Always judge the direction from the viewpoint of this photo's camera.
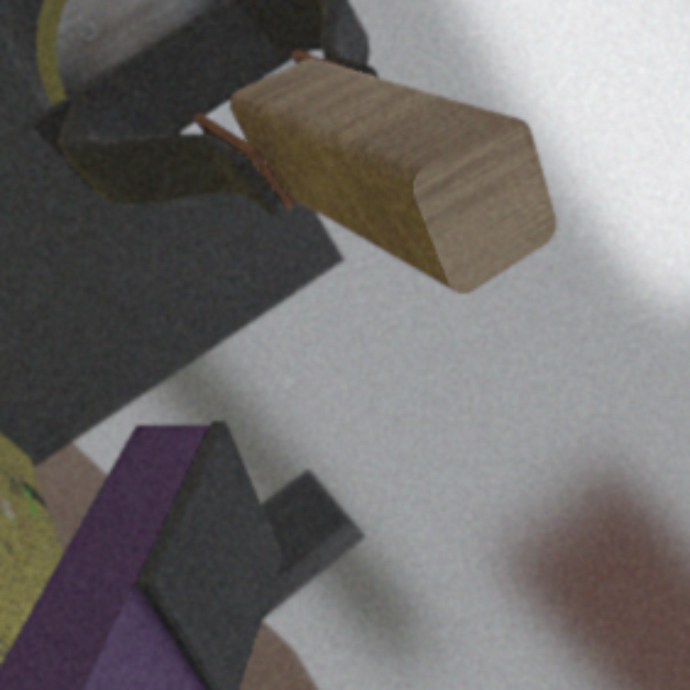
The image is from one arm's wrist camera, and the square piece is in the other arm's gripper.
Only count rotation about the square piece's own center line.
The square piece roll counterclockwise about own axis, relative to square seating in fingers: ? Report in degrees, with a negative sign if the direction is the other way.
-9
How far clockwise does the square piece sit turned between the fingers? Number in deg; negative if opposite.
9
